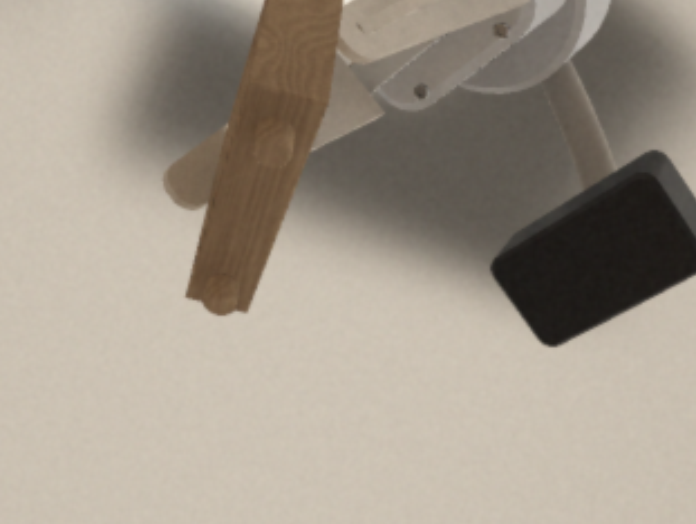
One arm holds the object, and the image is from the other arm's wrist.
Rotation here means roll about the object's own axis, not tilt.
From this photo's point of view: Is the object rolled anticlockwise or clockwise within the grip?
Anticlockwise
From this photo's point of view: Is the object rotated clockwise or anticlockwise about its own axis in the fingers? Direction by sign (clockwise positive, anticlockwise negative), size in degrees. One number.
-24
